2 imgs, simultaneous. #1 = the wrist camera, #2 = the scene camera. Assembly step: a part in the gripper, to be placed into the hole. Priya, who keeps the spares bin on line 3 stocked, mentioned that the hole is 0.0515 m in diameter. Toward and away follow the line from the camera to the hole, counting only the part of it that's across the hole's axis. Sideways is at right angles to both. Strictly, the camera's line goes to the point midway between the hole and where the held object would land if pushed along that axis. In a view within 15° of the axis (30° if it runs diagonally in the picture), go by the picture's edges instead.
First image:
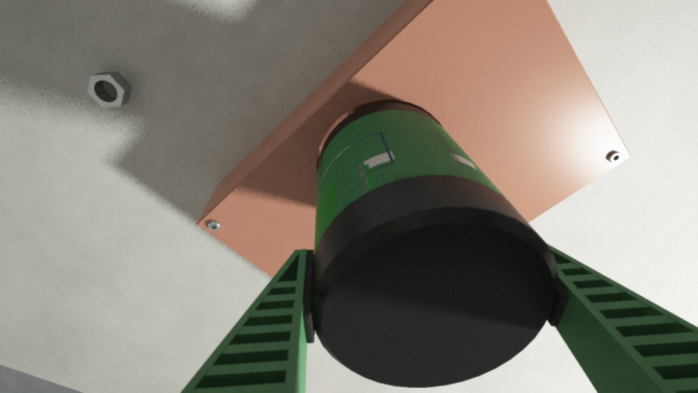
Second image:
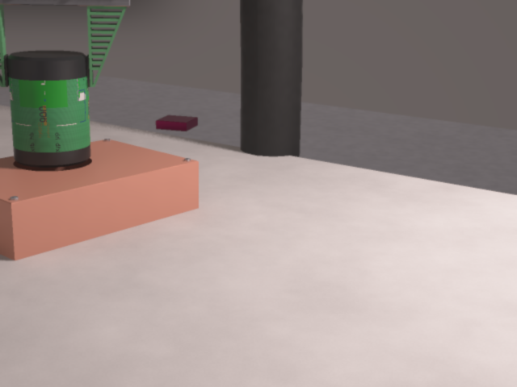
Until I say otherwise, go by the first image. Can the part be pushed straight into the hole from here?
Yes. It's lined up and straight, so slide it straight in.
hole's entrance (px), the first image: (383, 166)
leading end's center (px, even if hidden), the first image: (384, 167)
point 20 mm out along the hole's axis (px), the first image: (393, 192)
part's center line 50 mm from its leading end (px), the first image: (414, 252)
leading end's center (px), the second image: (53, 159)
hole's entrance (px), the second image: (53, 161)
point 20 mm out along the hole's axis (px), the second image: (51, 132)
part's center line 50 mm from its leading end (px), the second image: (49, 85)
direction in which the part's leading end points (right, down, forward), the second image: [-0.02, 0.96, 0.27]
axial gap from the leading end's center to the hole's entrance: 2 mm
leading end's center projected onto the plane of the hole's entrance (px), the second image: (53, 161)
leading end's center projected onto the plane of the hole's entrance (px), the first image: (383, 165)
